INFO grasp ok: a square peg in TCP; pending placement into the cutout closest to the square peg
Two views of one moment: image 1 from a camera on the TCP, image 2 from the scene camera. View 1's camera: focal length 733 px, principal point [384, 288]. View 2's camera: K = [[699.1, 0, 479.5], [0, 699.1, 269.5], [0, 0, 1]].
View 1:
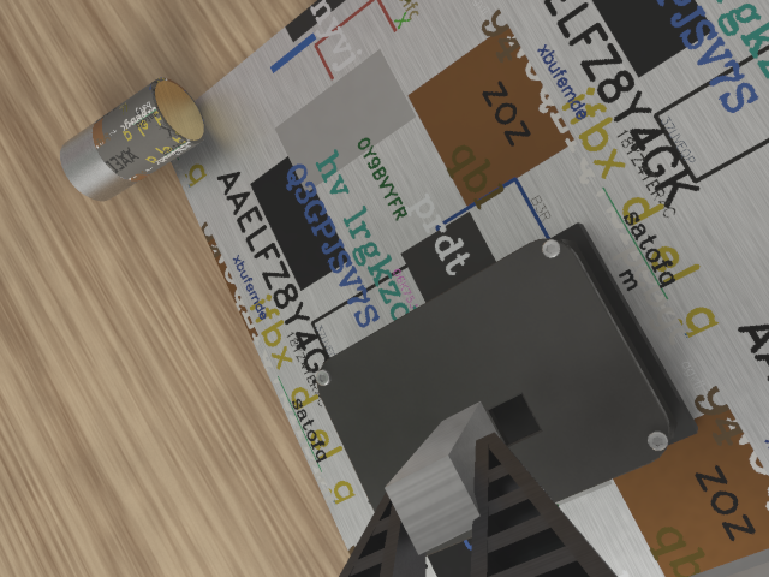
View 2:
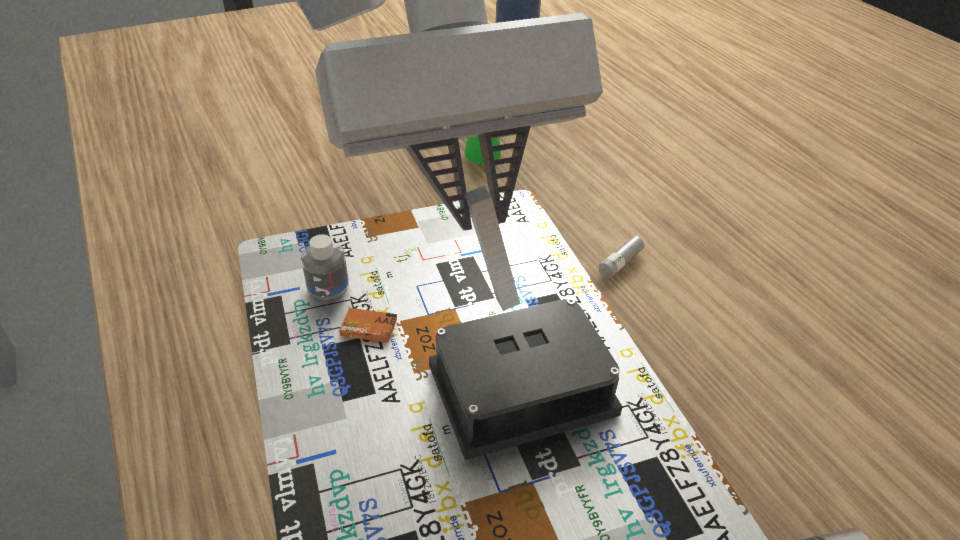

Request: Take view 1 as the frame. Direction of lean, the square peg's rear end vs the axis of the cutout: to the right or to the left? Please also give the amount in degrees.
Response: right, 13.8°
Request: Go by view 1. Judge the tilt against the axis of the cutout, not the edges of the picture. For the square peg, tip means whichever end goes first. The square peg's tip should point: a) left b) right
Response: b
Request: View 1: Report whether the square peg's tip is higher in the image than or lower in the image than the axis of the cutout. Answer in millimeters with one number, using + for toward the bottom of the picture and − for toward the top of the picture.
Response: -5.8
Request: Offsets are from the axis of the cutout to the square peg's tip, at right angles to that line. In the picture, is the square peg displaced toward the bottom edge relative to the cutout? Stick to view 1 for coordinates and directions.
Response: No
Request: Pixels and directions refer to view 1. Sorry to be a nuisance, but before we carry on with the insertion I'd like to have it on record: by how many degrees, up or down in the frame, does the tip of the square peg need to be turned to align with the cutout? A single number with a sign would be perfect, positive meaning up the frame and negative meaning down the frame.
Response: +4.1°
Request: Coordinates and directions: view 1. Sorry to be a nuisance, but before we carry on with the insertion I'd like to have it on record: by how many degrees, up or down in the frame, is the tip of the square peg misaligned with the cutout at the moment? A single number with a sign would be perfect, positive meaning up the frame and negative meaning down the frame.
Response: -4.1°
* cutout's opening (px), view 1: [513, 420]
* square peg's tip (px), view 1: [471, 430]
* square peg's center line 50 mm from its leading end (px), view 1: [454, 464]
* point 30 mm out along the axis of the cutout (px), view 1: [487, 439]
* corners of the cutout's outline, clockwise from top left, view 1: [487, 410], [521, 394], [540, 430], [505, 446]
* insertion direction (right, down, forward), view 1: [0.42, -0.02, 0.91]
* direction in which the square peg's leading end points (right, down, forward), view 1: [0.19, 0.05, 0.98]
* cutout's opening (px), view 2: [506, 344]
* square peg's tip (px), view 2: [508, 301]
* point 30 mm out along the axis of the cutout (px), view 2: [509, 313]
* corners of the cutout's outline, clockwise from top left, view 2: [494, 340], [512, 335], [519, 349], [501, 354]
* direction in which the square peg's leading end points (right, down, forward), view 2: [0.22, 0.71, 0.67]
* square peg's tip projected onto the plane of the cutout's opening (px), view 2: [504, 351]
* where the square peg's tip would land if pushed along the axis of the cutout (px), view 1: [514, 403]
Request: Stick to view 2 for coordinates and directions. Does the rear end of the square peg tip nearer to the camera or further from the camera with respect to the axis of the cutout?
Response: nearer
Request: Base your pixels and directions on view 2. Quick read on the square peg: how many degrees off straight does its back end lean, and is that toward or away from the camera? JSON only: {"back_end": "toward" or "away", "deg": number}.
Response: {"back_end": "toward", "deg": 2.9}
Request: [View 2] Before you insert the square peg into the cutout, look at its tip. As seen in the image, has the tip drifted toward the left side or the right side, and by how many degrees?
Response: The right side, 14.1 degrees
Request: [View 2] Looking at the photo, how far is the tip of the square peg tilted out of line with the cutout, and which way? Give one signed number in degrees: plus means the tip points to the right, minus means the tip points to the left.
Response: 14.1°
